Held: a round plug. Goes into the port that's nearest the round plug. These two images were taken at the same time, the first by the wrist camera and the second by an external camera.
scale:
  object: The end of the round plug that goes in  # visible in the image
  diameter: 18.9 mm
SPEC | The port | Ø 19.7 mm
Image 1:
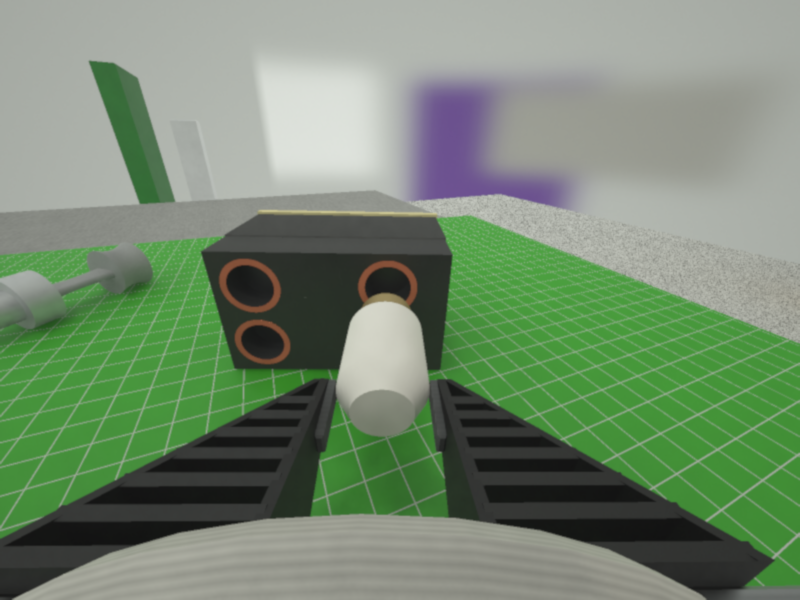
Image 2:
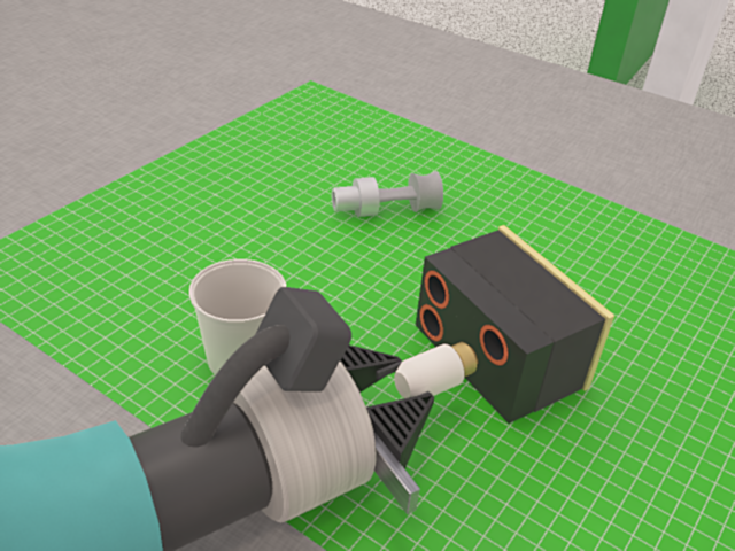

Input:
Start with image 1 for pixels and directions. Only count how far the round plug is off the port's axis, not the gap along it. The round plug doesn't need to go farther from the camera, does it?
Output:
No, it doesn't.
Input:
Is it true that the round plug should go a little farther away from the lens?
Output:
No
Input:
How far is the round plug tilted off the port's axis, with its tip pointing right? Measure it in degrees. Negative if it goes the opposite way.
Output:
0
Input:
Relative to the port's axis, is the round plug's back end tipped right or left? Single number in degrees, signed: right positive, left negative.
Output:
0
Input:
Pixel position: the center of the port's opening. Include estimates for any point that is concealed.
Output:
(387, 288)
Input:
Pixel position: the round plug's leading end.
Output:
(386, 312)
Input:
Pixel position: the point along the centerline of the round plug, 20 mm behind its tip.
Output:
(384, 344)
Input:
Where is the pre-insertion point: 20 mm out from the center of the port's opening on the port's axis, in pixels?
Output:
(387, 312)
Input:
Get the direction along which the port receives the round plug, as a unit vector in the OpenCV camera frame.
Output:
[-0.02, -0.47, 0.88]
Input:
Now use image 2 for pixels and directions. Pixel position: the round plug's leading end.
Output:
(469, 356)
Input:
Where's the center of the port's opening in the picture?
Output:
(493, 345)
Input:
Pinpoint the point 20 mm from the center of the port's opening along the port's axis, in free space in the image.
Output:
(466, 356)
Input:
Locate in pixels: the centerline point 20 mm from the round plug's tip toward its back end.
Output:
(442, 368)
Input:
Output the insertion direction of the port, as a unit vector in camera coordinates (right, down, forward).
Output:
[0.84, -0.30, 0.45]
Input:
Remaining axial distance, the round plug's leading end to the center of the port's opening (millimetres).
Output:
17.1 mm
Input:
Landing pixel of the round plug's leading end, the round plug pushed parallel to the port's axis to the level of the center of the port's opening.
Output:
(492, 346)
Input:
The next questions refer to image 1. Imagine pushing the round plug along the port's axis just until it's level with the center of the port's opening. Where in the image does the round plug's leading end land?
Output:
(386, 291)
